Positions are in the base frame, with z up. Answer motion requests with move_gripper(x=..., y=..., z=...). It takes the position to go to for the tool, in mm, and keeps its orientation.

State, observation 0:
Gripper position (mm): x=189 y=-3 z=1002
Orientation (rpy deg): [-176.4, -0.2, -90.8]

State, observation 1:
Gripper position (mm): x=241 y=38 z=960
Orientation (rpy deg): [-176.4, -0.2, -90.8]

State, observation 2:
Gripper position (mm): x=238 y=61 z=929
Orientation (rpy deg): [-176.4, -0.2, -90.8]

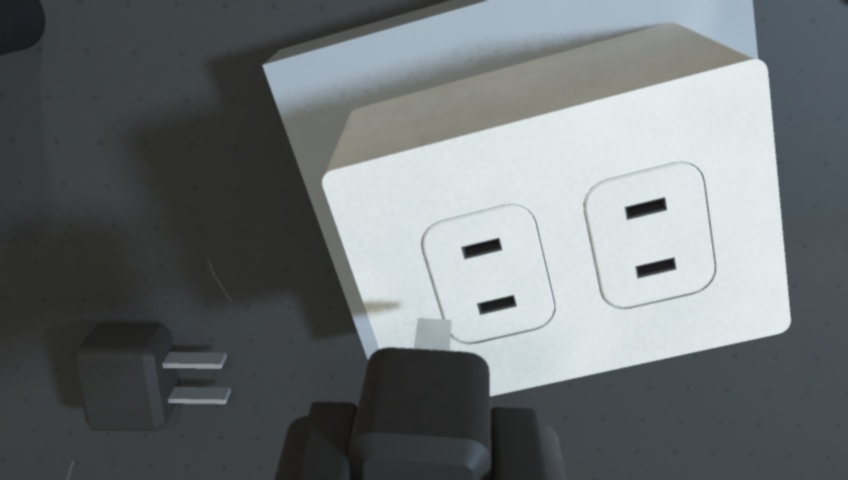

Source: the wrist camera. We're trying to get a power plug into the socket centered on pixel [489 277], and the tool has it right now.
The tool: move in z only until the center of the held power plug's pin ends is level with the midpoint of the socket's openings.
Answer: move_gripper(x=238, y=61, z=920)

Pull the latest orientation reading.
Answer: [-176.4, -0.2, -90.8]

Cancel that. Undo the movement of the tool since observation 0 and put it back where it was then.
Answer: move_gripper(x=189, y=-3, z=1002)
